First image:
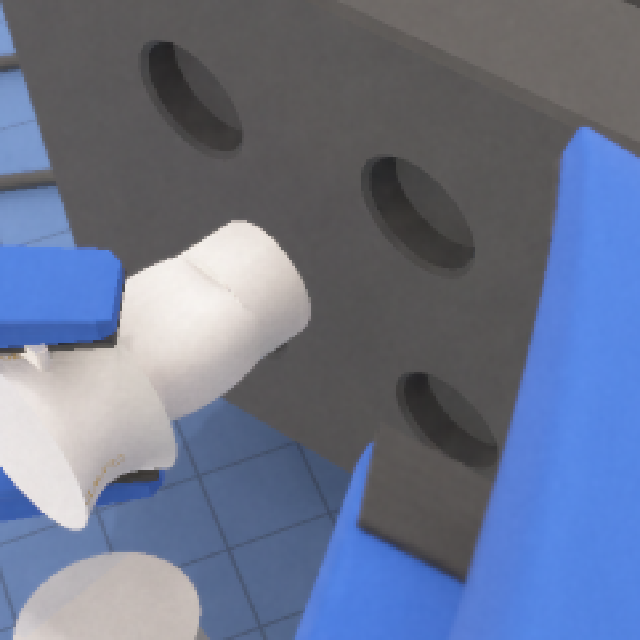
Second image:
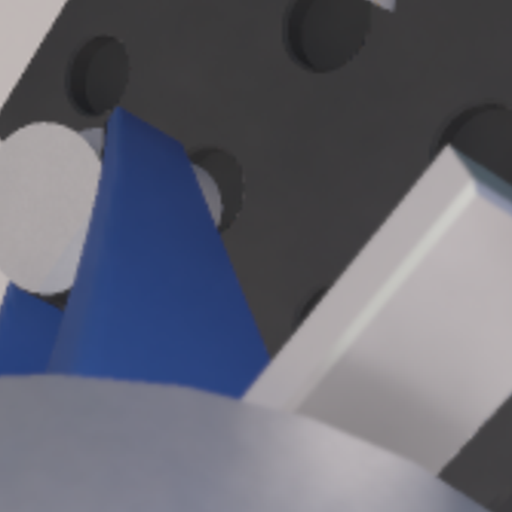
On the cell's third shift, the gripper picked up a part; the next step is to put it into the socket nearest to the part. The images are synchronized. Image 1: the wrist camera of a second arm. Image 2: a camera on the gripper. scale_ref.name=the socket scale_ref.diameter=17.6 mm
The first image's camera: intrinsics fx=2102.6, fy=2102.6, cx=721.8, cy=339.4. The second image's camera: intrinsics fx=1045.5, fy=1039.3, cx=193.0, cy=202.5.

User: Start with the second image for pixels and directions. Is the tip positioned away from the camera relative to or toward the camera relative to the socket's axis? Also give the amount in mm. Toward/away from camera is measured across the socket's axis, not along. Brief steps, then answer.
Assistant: The second image: tip at [184, 207], socket at [204, 190]
The first image: tip at [270, 274], socket at [417, 217]
Let g be the gap along the axis, d the offset away from the second image's camera, and s the offset downward in the second image
s ≈ 3.7 mm
In the second image it looks 3.0 mm out along the axis: 0.61 g + 0.79 d - 0.01 s = 3.0
In the first image it looks 18.9 mm out along the axis: 0.86 g - 0.48 d - 0.17 s = 18.9
Solving: g = 17.4 mm, d = -9.6 mm
So: 9.6 mm toward
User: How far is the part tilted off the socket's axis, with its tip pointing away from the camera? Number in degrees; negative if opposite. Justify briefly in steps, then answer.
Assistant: Tip at [184, 207]
30 mm back along its center line: [78, 208]
If it were straight, that would be at [67, 191]
The difference has a component of 12.5 px toward the camera
At about 4.57 px/mm, that's 12.5 / 4.57 = 2.7 mm
Its tail end leans asin(2.7 / 30) = 5° that way, so its tip points away from the camera
So: 5
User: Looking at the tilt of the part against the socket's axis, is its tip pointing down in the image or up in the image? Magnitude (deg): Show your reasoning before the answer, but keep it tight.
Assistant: Tip at [184, 207]
30 mm back along its center line: [78, 208]
If it were straight, that would be at [67, 191]
The difference has a component of 14.7 px down in the image
At about 6.35 px/mm, that's 14.7 / 6.35 = 2.3 mm
Its tail end leans asin(2.3 / 30) = 4° that way, so its tip points up in the image
So: 4° up
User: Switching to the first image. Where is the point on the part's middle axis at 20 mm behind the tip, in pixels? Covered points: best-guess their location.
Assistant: [143, 357]
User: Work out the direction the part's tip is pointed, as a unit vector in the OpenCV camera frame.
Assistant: [0.67, -0.53, 0.53]
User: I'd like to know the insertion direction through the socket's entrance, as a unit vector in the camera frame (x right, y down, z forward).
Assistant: [0.57, -0.59, 0.56]
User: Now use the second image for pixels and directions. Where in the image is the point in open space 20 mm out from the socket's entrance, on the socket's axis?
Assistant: [138, 180]
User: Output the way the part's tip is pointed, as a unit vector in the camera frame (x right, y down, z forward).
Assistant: [0.55, 0.00, 0.84]
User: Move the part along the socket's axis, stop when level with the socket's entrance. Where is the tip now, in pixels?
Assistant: [240, 215]
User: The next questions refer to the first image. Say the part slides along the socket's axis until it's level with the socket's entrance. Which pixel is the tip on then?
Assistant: [360, 198]
